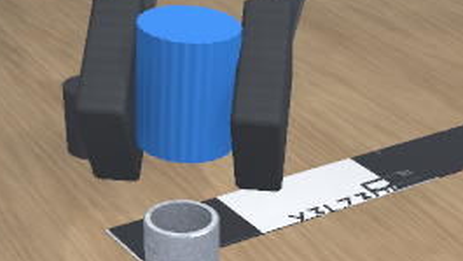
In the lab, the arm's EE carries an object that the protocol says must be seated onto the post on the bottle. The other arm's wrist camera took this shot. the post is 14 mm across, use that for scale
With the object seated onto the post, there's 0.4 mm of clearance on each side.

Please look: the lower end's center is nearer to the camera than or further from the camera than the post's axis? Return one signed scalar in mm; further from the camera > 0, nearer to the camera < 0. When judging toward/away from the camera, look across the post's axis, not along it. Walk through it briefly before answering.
Lower end at [185, 140], post at [181, 217]
Gap along the axis ≈ 9.6 mm
Pushed straight on, it lands at [185, 186]
Its miss has a component of 30.6 px further from the camera
Scale that way ≈ 2.56 px/mm
Offset = 30.6 / 2.56 = 12.0 mm
Answer: 12.0
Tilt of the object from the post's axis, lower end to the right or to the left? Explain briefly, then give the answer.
Lower end at [185, 140]
20 mm back along its center line: [189, 36]
If it were straight, that would be at [183, 35]
The difference has a component of 5.1 px to the right
At about 5.68 px/mm, that's 5.1 / 5.68 = 0.9 mm
Its back end leans asin(0.9 / 20) = 3° that way, so its lower end points to the left
Answer: left
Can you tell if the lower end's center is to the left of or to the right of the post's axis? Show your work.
Lower end at [185, 140], post at [181, 217]
Gap along the axis ≈ 9.6 mm
Pushed straight on, it lands at [185, 186]
Its miss has a component of 4.7 px to the right
Scale that way ≈ 5.33 px/mm
Offset = 4.7 / 5.33 = 0.9 mm
Answer: right
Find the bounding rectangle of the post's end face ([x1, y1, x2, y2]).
[143, 199, 219, 236]
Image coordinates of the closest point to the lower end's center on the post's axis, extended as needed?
[180, 170]
